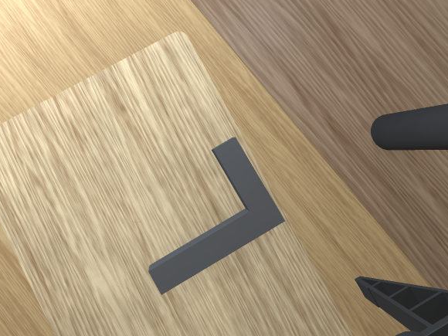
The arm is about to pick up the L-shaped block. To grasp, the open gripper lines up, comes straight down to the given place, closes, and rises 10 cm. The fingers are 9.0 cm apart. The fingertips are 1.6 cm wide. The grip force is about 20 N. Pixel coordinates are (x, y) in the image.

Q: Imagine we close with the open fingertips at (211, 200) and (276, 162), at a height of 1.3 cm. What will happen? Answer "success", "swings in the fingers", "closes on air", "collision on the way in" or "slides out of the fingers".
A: success
